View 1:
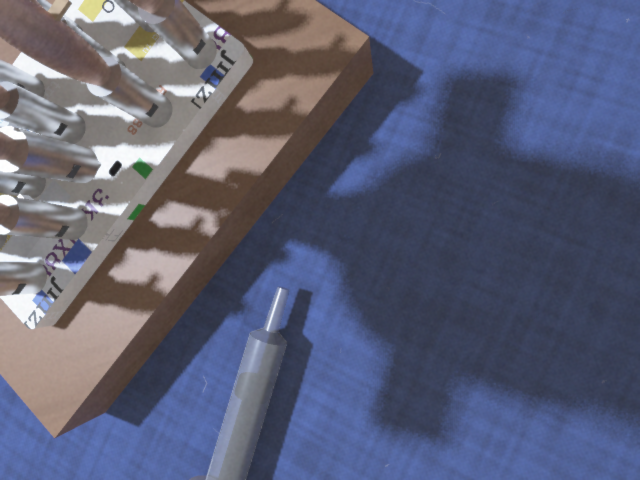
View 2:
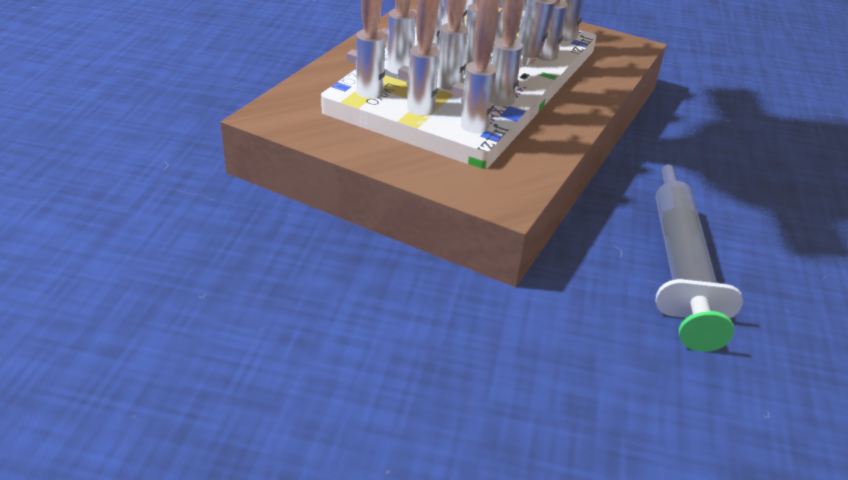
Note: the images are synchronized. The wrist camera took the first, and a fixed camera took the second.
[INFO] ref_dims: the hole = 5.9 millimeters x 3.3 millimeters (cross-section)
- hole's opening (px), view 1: (115, 168)
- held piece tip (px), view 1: (95, 167)
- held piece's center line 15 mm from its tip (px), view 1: (58, 159)
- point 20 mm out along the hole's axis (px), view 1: (65, 151)
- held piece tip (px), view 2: (525, 62)
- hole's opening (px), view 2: (524, 76)
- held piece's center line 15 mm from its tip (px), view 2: (533, 30)
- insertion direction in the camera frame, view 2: [-0.06, 0.78, 0.63]
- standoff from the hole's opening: 0.0072 m
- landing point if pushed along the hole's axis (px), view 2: (522, 78)
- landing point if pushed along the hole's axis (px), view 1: (111, 173)
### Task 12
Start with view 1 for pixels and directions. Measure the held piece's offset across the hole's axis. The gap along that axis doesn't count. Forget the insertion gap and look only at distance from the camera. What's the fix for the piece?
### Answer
Move it toward the camera.
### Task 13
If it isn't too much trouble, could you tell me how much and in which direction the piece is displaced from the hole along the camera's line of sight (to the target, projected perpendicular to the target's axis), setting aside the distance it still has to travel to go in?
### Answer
0.7 mm away from the camera
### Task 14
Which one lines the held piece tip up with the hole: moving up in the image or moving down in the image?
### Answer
up
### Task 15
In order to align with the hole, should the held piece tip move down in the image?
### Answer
no
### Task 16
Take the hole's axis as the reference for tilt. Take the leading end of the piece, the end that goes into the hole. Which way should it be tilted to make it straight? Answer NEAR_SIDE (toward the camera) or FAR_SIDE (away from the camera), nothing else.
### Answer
NEAR_SIDE
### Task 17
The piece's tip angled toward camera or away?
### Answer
away
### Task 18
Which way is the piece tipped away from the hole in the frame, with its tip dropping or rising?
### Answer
rising
